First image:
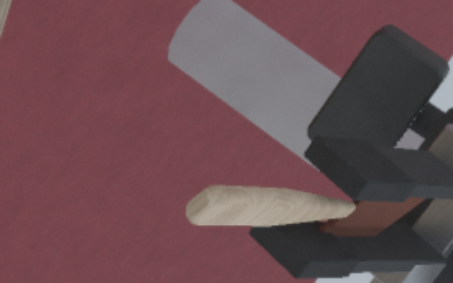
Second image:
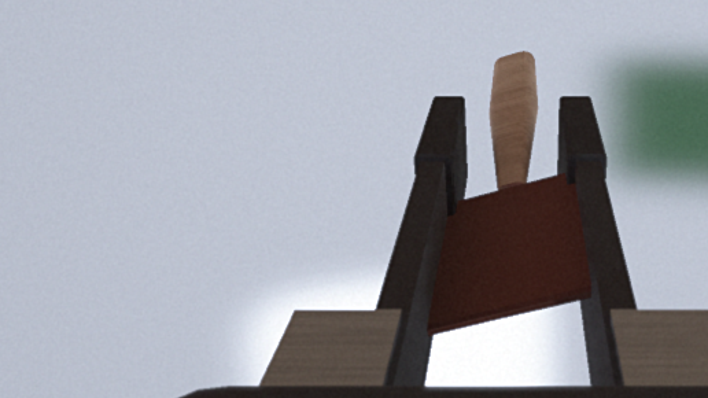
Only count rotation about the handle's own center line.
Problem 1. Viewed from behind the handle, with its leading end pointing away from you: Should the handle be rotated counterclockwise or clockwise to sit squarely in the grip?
Clockwise

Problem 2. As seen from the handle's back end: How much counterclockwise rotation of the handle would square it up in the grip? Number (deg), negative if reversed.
-17

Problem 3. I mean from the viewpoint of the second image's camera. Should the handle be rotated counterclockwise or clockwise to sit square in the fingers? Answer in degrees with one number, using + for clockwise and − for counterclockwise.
17

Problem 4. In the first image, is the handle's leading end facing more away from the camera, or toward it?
Toward
